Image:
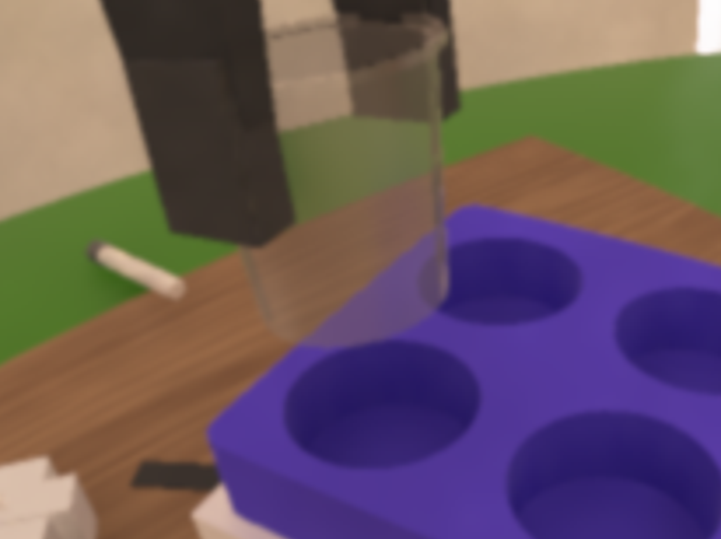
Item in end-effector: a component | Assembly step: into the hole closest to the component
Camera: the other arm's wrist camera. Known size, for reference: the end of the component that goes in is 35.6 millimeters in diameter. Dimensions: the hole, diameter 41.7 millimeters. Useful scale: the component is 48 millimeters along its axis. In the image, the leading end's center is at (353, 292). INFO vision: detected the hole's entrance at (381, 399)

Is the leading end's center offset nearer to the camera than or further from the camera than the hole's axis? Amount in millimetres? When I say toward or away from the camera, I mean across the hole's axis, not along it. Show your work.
Leading end at (353, 292), hole at (381, 399)
Gap along the axis ≈ 27.6 mm
Pushed straight in, it lands at (369, 404)
Its miss has a component of 3.2 px nearer to the camera
Scale that way ≈ 3.07 px/mm
Offset = 3.2 / 3.07 = 1.0 mm
Answer: 1.0 mm nearer
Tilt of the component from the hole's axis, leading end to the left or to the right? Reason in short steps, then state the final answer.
Leading end at (353, 292)
30 mm back along its center line: (325, 144)
If it were straight, that would be at (332, 145)
The difference has a component of 6.3 px to the left
At about 5.94 px/mm, that's 6.3 / 5.94 = 1.1 mm
Its tail end leans asin(1.1 / 30) = 2° that way, so its leading end points to the right
Answer: Right
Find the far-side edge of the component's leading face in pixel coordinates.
(347, 249)
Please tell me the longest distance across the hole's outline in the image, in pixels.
199
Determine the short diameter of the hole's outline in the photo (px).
127
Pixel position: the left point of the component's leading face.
(260, 309)
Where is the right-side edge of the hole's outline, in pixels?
(479, 385)
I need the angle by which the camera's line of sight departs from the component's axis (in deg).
60
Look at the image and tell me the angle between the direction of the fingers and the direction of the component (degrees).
0
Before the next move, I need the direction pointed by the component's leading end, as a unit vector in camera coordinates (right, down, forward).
[0.10, 0.72, 0.68]
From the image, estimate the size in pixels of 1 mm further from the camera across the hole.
3.1
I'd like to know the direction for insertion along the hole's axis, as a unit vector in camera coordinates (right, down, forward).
[0.06, 0.71, 0.70]
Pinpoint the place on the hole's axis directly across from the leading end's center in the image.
(365, 287)
